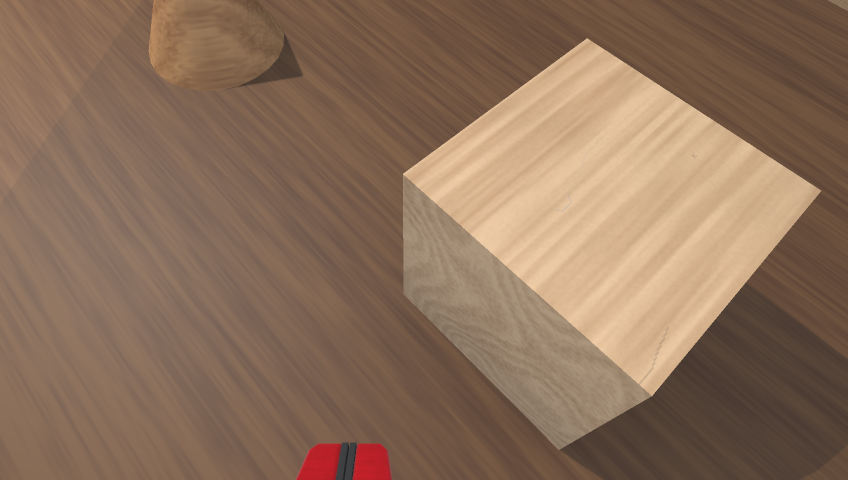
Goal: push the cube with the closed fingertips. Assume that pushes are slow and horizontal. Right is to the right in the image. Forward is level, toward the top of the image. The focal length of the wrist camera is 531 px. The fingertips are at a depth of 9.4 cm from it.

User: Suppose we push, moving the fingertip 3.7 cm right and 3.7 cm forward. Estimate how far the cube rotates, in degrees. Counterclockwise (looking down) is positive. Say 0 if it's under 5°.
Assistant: 0

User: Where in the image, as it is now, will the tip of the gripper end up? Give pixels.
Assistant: [538, 268]

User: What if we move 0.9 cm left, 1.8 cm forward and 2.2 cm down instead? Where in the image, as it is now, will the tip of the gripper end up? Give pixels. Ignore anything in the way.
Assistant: [324, 381]
